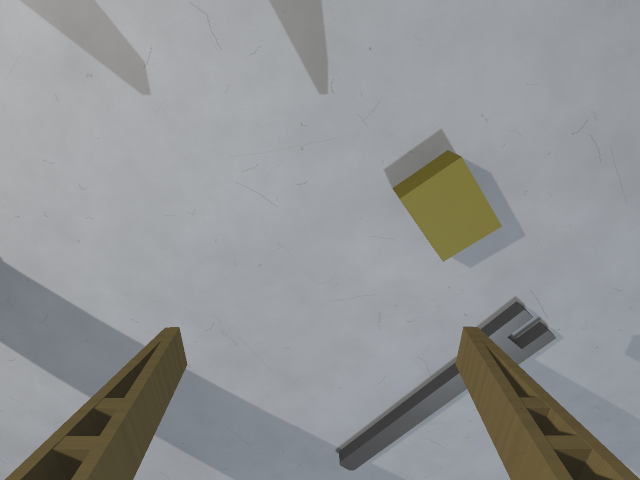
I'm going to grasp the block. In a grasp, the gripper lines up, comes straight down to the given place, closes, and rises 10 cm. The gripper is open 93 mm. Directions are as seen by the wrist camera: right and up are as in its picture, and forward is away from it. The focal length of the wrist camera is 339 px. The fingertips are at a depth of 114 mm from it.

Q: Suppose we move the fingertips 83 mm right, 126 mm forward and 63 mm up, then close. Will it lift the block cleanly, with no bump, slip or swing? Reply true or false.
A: true

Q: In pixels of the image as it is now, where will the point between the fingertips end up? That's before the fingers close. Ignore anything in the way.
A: (438, 201)

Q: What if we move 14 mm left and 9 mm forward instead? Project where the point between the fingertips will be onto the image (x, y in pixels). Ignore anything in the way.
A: (283, 338)

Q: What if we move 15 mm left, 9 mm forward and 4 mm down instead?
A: (281, 347)

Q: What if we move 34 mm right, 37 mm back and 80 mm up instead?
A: (471, 46)
